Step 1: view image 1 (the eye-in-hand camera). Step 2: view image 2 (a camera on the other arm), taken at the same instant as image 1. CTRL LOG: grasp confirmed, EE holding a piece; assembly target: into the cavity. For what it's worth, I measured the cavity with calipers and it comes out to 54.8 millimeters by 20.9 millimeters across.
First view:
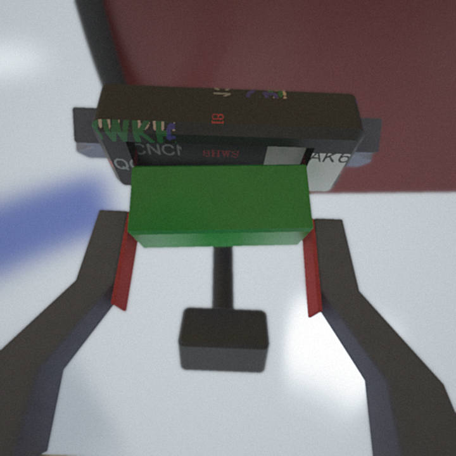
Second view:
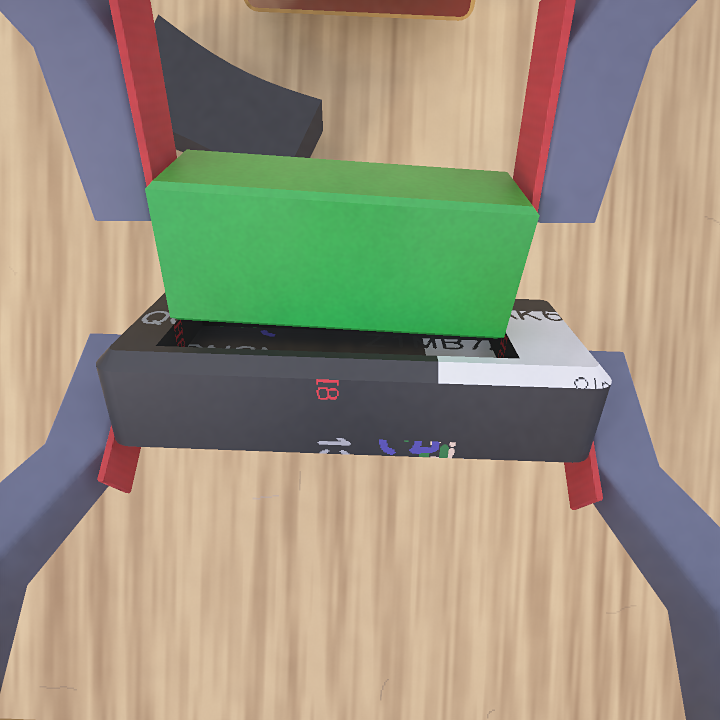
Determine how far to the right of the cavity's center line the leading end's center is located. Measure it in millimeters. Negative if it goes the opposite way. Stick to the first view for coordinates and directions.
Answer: 0

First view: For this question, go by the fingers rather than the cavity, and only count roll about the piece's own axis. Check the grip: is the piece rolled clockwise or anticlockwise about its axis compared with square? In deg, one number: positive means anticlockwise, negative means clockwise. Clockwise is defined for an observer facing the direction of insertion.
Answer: 0

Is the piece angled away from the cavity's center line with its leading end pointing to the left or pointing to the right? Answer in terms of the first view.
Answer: left

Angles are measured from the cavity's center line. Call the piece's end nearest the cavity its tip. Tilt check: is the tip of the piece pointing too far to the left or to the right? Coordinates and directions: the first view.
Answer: left

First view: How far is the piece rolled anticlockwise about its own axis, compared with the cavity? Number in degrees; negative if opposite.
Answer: 1

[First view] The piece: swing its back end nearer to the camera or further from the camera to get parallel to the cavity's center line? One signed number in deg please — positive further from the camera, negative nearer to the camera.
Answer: -8
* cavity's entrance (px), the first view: x=220, y=167
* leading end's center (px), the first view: x=219, y=176
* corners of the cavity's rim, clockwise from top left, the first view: x=125, y=141, x=315, y=148, x=297, y=187, x=140, y=183
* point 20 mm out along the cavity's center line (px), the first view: x=219, y=223
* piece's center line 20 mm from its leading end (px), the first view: x=221, y=238
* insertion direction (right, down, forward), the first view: [0.01, -0.90, 0.44]
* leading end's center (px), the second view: x=340, y=304
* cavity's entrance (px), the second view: x=341, y=323
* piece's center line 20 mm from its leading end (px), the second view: x=346, y=181
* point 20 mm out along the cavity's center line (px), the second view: x=342, y=201
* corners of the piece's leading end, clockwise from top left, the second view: x=203, y=273, x=479, y=291, x=496, y=338, x=178, y=319
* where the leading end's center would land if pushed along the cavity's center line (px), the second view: x=340, y=323
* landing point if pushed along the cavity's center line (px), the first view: x=220, y=167

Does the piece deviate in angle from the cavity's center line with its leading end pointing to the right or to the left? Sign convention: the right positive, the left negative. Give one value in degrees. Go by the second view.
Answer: -2

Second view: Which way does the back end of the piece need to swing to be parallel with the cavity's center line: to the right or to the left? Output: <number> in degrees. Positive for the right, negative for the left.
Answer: -2
